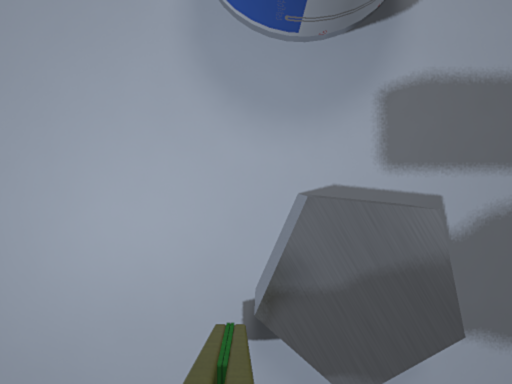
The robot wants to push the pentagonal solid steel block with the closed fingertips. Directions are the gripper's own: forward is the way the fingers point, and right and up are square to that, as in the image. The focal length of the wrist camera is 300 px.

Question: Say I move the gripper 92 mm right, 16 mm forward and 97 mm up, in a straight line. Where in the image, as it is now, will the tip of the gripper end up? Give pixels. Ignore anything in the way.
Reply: (458, 96)

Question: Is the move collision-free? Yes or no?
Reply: No

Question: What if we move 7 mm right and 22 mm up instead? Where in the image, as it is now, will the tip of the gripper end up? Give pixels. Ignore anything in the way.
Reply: (248, 286)

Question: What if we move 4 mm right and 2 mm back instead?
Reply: (241, 347)

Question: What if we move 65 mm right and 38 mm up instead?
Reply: (408, 245)

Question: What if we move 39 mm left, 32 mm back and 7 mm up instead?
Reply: (73, 380)

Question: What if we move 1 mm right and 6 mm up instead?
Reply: (233, 327)
